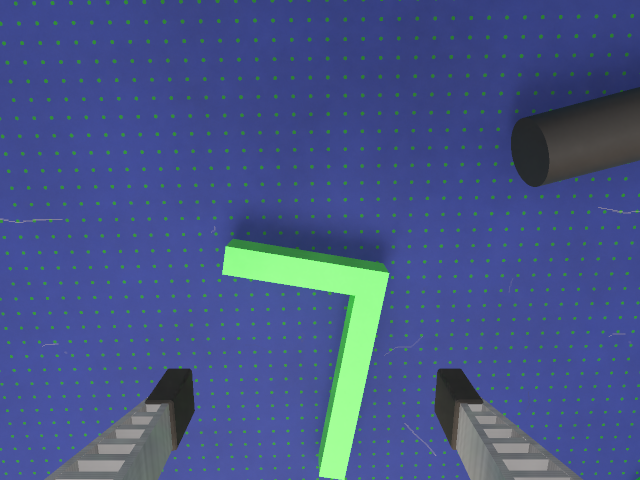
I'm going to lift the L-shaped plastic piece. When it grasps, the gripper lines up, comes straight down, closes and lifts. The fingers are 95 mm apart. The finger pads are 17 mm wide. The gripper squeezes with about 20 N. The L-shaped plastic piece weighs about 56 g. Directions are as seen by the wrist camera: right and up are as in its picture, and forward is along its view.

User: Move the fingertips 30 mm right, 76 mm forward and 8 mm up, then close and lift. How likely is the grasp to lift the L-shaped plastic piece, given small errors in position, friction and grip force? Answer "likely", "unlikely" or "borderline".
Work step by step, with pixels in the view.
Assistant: Open fingertips: (287, 326) and (448, 326)
Their height above the table: 7 mm
Way in: clear.
The fingers overlap it by 12 mm from their tips.
Width at the pads: 17 mm
Once gripped, the pads press on it head-on.
Weight: about 56 g
Center of mass: (330, 336), 18 mm horizontally from the middle of where it's gripped
The pads can hold that.
Answer: likely
